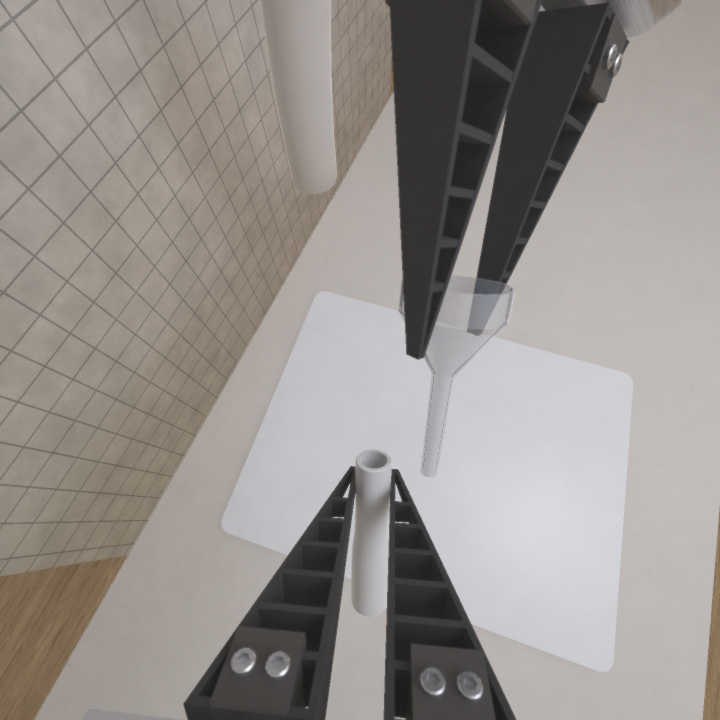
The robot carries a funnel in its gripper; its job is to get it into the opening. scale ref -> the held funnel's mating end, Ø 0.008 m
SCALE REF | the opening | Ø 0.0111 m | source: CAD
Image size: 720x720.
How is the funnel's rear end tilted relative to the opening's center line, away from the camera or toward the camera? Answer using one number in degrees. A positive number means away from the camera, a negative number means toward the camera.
2
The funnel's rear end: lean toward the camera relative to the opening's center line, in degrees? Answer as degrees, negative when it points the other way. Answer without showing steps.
-2
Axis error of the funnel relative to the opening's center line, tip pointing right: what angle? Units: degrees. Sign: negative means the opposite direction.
-3
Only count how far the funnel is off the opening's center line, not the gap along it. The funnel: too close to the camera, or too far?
Too close
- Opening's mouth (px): (373, 459)
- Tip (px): (428, 472)
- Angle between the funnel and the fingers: 6°
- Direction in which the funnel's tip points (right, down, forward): [-0.06, 0.93, 0.36]
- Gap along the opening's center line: 0.3 mm
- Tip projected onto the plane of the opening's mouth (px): (428, 472)
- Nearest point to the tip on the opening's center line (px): (373, 459)
